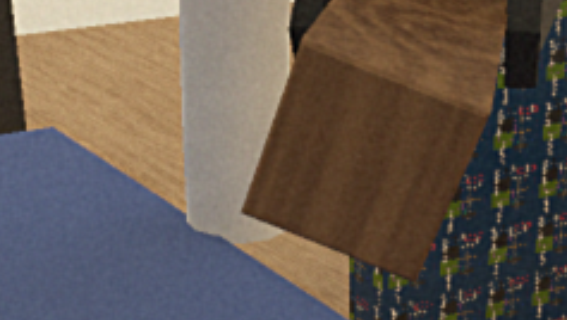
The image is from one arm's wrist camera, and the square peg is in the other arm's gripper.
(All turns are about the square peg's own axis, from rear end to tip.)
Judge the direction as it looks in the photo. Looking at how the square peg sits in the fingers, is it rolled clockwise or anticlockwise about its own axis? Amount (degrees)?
clockwise, 21°
